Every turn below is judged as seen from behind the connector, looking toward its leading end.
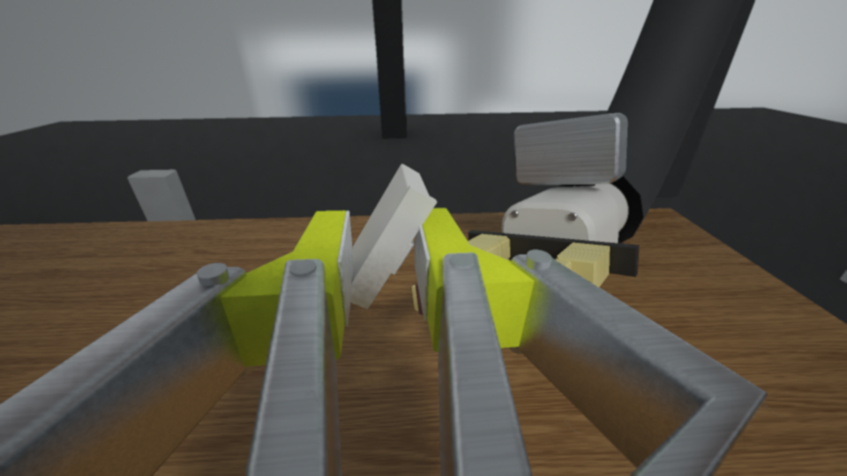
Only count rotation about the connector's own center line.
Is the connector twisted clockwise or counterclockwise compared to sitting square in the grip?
clockwise
